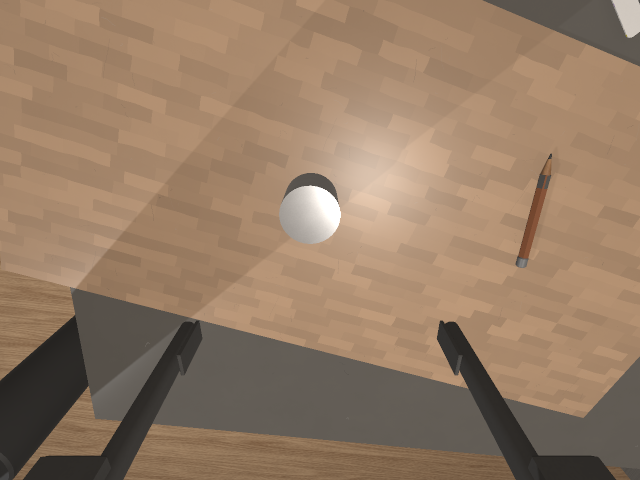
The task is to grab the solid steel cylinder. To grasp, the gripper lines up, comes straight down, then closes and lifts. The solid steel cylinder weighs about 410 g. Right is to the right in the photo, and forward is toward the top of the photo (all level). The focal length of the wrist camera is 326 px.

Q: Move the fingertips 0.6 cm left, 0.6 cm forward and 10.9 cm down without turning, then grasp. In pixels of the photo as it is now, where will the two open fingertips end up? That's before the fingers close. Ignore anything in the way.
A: (241, 225) and (380, 225)

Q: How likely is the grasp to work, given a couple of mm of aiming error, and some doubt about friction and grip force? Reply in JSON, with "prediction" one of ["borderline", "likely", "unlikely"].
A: {"prediction": "borderline"}

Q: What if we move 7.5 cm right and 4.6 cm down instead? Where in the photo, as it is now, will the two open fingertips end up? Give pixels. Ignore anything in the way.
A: (363, 275) and (544, 275)

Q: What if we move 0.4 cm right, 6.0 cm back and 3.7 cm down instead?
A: (241, 371) and (409, 371)

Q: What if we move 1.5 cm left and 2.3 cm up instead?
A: (138, 370) and (418, 370)

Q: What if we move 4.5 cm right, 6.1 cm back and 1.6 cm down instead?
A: (309, 400) and (494, 400)

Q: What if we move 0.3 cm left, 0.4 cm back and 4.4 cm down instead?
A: (222, 283) and (404, 283)

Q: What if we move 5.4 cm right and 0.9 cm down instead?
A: (328, 315) and (550, 315)

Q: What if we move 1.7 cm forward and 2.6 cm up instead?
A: (167, 339) and (471, 339)

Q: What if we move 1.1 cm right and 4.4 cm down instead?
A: (247, 277) and (430, 277)
